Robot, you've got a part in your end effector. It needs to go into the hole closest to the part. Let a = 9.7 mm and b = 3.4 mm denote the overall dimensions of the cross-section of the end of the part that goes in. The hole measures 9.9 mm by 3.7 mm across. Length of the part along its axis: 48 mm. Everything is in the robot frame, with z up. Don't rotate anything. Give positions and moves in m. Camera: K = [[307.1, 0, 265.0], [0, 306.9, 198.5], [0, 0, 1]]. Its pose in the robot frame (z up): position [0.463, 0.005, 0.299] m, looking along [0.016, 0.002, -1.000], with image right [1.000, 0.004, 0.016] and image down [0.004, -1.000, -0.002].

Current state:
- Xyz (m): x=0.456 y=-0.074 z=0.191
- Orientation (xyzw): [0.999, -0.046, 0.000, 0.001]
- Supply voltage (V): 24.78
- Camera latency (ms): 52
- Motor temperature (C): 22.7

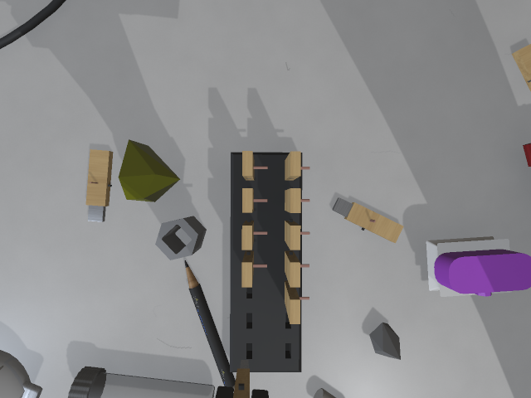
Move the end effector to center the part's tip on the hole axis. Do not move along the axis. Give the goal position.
x=0.456 y=-0.074 z=0.191

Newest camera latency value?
52 ms

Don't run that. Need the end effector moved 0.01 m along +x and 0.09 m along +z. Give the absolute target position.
x=0.466 y=-0.074 z=0.281
